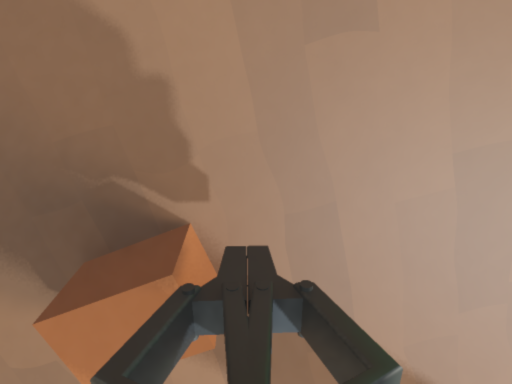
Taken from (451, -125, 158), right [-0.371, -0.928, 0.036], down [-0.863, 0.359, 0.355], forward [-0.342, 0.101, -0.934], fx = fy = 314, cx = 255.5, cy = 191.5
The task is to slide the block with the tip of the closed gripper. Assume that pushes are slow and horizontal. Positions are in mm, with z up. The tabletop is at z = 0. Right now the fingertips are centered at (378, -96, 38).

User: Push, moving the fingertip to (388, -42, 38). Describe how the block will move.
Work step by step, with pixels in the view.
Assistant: The push goes from (247, 260) to (128, 283).
In the view, it goes mostly left.
The center of mass is at (142, 300). Projected to the push's height, it's at (133, 320).
The push's line passes above the center of mass.
Pushing left, above the center of mass, turns it counterclockwise.
Answer: It slides, and turns counterclockwise by about 30° (seen from above).

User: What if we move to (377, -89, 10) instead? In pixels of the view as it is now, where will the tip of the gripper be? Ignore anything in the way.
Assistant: (235, 237)

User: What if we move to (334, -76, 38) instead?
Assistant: (244, 343)
